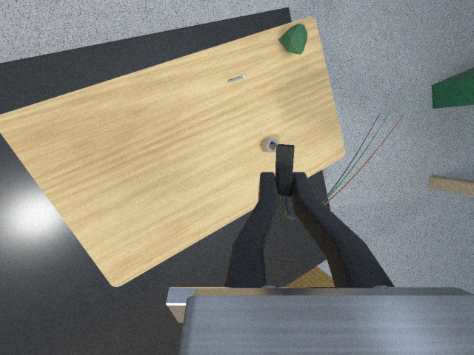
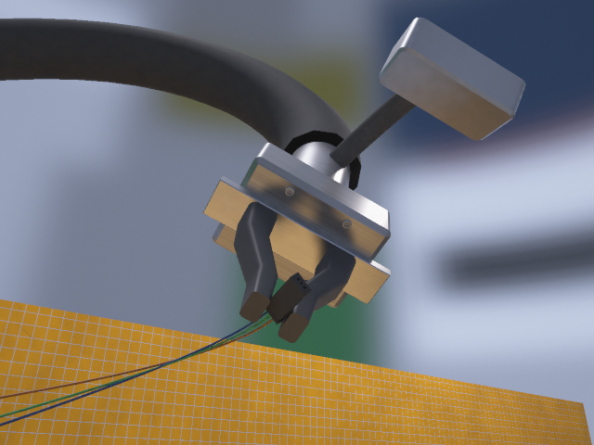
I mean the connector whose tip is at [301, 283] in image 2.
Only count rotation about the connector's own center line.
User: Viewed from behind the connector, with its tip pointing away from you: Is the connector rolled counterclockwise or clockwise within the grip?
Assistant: Counterclockwise
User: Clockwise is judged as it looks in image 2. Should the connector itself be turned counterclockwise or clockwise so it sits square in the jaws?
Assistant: Counterclockwise
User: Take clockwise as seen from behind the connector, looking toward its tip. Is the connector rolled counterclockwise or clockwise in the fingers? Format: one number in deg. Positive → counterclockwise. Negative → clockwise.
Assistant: 29
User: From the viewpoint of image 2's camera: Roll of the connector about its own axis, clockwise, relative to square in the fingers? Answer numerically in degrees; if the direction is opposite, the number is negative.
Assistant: 29
